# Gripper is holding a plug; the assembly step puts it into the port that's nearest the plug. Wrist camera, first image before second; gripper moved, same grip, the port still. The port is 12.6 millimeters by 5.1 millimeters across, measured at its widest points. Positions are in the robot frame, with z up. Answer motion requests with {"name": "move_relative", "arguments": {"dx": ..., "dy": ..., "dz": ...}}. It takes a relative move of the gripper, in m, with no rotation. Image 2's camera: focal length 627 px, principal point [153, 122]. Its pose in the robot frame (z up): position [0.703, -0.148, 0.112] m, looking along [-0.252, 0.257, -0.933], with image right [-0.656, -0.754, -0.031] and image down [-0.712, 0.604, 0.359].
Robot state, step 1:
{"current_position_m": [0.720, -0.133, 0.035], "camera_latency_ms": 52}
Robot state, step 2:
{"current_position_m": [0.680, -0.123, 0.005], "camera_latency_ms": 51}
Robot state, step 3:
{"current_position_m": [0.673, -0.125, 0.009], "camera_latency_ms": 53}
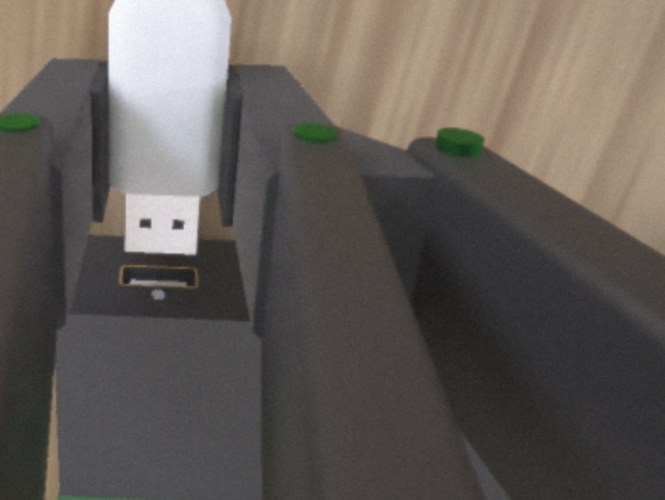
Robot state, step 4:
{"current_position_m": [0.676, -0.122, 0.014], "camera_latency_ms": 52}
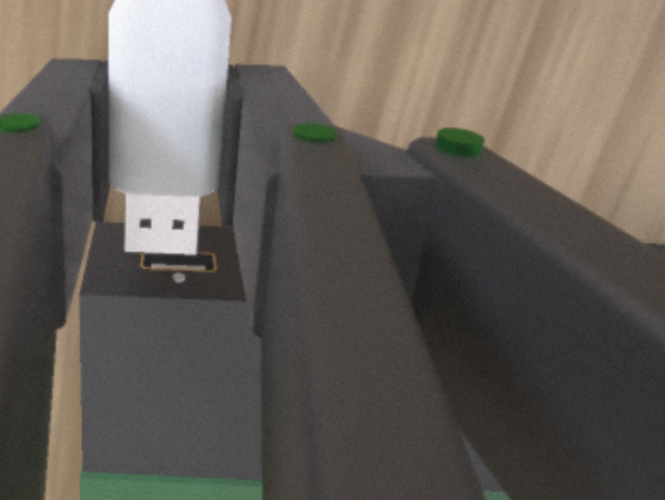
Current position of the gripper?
[0.676, -0.122, 0.014]
